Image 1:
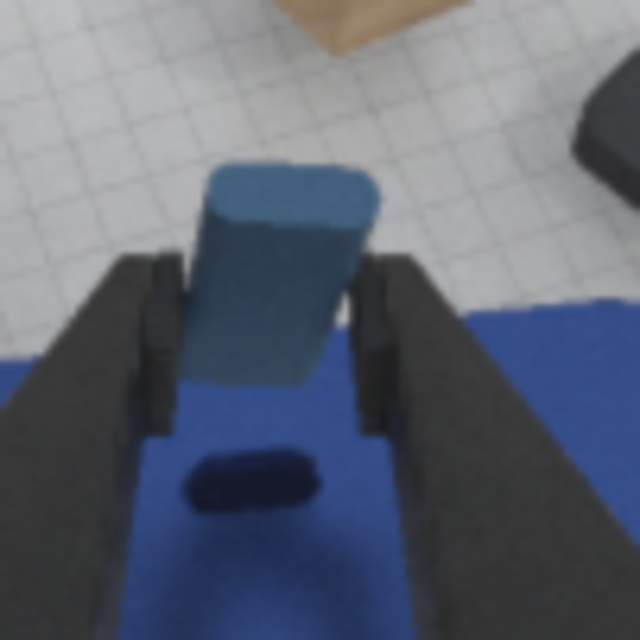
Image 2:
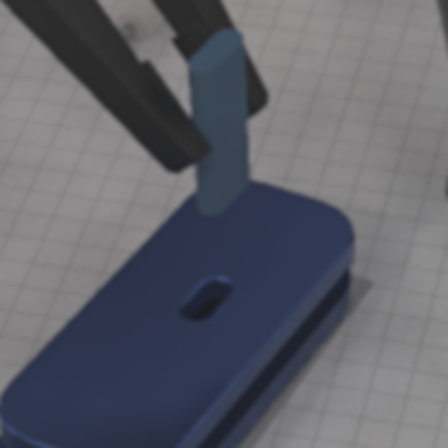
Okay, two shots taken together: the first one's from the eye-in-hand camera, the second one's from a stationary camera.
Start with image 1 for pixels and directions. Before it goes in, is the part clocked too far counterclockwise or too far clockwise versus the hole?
clockwise

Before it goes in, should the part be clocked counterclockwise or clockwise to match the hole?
counterclockwise

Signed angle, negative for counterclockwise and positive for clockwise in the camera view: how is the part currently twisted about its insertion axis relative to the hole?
6°

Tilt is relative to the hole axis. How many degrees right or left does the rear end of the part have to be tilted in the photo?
7° left.

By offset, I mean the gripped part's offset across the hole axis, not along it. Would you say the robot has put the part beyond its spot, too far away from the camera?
Yes

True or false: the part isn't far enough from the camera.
False

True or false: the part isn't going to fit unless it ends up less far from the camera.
True
